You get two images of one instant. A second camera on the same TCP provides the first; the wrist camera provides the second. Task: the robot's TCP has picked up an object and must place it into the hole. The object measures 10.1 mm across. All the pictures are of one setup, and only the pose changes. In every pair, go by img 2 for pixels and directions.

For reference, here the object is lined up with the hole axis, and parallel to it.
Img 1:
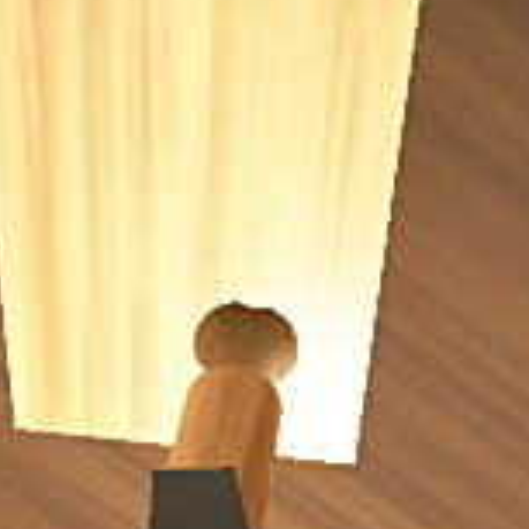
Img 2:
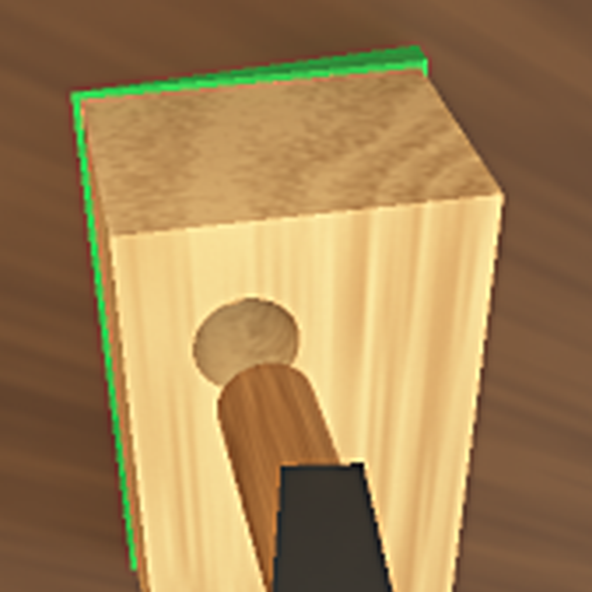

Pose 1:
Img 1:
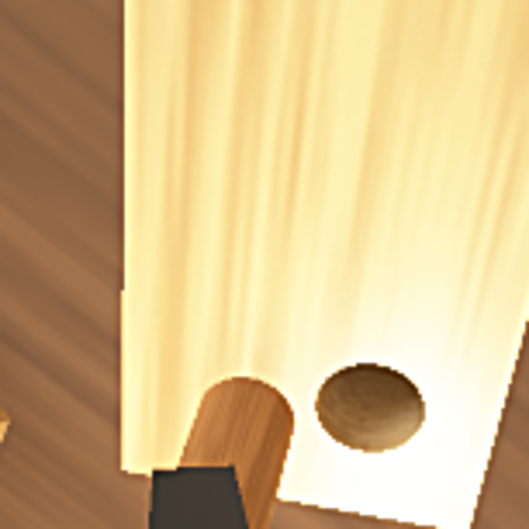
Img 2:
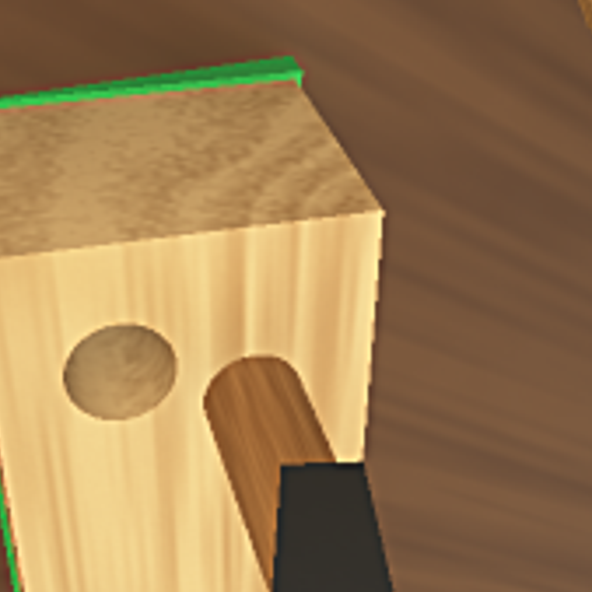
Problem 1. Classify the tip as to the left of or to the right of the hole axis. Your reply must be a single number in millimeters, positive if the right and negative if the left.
11.4

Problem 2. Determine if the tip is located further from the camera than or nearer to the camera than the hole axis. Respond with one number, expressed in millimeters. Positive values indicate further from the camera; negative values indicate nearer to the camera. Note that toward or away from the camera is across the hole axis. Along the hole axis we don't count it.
3.9
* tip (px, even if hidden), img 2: (249, 388)
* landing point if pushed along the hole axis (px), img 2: (237, 362)
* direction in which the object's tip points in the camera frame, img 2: [-0.26, -0.73, 0.63]
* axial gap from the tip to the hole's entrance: 4.6 mm
